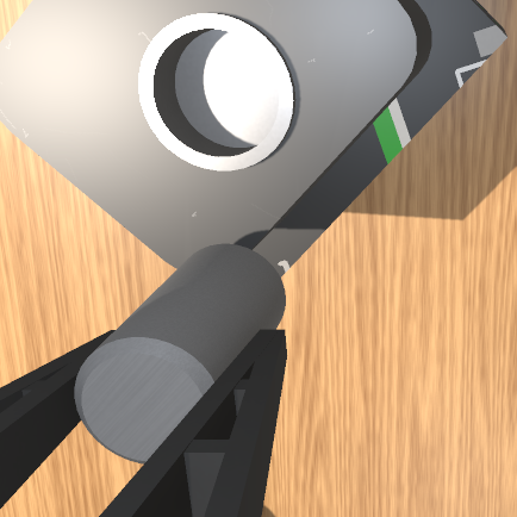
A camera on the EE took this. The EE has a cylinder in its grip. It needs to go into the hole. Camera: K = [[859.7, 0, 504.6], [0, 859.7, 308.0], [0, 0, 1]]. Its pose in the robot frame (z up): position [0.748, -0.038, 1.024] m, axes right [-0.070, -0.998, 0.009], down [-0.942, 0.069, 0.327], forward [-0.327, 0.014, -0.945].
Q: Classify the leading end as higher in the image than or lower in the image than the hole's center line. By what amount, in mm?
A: 37.3 mm lower
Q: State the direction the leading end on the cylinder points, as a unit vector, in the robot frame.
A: [0.05, 0.01, -1.00]
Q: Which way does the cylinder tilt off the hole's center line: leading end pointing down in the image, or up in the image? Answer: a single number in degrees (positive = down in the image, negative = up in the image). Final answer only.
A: -3
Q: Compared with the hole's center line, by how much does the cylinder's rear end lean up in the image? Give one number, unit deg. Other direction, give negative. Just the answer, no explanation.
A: -3
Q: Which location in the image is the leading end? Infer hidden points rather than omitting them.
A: (233, 292)
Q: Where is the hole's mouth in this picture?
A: (216, 94)
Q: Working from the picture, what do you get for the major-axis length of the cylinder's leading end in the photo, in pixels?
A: 93
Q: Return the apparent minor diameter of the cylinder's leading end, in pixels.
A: 81
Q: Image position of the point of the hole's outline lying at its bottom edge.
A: (222, 156)
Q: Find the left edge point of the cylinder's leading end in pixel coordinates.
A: (188, 293)
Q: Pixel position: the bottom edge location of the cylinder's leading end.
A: (238, 334)
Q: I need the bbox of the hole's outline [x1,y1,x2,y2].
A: [152, 29, 278, 156]
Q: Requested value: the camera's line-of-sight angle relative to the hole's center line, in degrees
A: 18
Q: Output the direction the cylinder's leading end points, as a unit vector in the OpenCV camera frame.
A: [-0.02, -0.37, 0.93]
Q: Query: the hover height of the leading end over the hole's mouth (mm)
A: 6.5
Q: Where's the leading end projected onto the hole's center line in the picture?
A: (205, 97)
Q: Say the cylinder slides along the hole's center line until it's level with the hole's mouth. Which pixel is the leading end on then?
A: (242, 282)
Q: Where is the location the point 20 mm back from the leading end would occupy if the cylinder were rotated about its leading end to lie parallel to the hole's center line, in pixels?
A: (200, 328)
